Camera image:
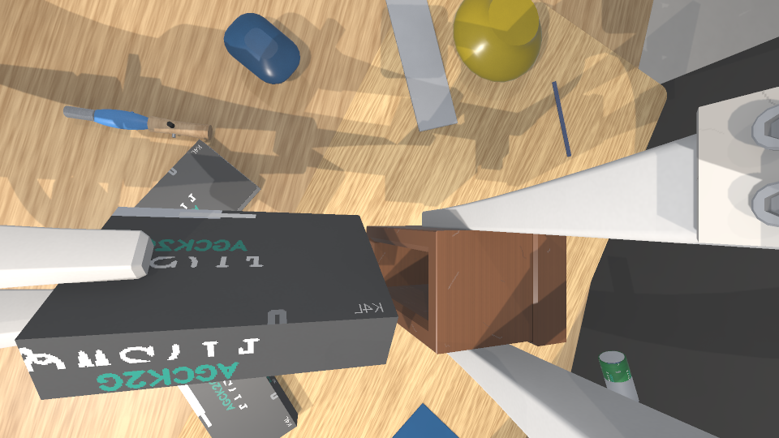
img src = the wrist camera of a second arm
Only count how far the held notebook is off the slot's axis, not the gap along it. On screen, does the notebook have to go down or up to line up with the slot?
Up
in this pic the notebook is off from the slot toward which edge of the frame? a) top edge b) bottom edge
b
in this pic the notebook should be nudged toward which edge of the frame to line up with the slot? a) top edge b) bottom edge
a
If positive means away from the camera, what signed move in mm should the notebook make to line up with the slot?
+6.7 mm
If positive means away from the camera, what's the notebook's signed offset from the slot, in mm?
-6.7 mm
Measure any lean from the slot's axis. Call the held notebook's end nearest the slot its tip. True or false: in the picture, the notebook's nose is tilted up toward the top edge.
False
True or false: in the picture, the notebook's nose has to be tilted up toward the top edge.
True
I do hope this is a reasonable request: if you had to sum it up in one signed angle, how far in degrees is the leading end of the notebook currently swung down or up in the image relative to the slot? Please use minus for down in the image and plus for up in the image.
-1.9°
